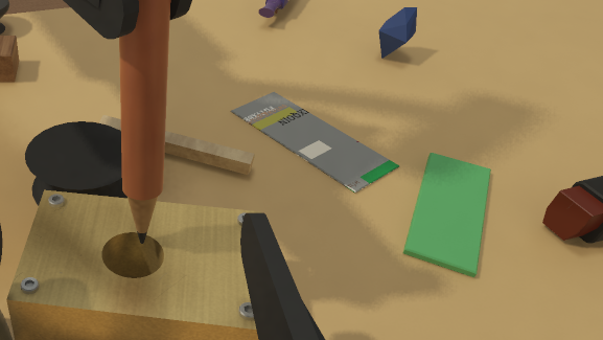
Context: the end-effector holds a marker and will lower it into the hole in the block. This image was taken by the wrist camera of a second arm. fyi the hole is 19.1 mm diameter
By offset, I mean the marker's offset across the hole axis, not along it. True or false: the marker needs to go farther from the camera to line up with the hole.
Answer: False

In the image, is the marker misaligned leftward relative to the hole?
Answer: No

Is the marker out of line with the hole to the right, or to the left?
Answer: right

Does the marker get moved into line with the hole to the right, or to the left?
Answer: left

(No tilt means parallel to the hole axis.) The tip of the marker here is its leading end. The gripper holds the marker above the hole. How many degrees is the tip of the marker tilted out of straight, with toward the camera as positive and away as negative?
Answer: +4°

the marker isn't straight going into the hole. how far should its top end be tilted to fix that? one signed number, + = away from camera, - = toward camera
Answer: -4°

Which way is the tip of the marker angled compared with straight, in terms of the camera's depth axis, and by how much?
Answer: Toward the camera, 4°

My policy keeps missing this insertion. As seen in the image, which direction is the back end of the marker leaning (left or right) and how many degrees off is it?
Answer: Left, 2 degrees
